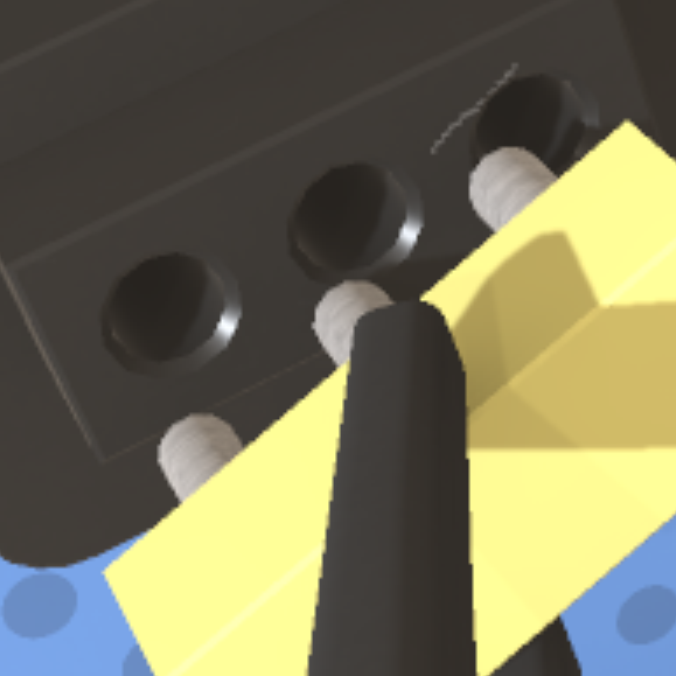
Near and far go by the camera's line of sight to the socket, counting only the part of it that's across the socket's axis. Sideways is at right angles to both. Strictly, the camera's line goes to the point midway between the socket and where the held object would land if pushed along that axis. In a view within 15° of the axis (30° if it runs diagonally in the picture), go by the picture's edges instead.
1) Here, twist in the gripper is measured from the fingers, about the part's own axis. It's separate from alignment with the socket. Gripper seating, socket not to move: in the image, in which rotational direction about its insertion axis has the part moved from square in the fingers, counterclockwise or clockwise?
Counterclockwise

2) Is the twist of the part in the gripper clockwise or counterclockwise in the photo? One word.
counterclockwise

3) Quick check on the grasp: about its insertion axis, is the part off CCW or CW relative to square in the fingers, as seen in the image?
CCW

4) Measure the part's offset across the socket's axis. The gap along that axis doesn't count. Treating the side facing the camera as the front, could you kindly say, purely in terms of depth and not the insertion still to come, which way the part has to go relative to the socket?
Toward the front

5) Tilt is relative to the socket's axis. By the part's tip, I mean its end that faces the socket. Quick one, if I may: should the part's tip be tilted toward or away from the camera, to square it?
Toward

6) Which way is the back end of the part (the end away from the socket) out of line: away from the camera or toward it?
Toward it

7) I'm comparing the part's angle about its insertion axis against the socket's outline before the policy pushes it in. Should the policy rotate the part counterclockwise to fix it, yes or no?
No.

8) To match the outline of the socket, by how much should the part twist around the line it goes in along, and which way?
Clockwise, 16°.

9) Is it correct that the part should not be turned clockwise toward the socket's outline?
No

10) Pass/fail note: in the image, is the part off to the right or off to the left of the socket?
Off to the left
